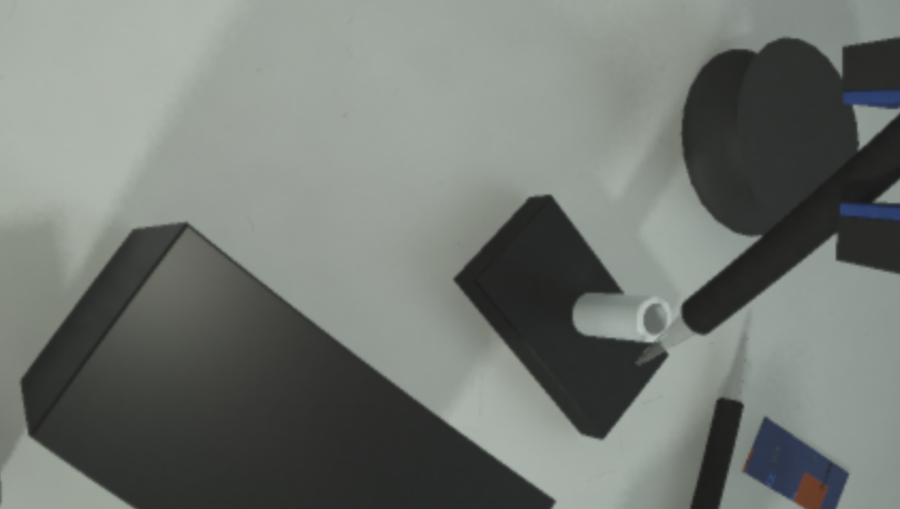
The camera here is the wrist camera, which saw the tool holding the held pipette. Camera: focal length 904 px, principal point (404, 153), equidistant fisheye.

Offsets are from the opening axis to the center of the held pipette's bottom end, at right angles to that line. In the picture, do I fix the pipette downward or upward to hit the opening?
Fix it upward in the picture.
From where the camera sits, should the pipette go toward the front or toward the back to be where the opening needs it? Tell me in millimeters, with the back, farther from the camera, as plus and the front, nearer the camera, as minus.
+6.6 mm
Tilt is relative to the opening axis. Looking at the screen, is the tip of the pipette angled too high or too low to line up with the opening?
Too low
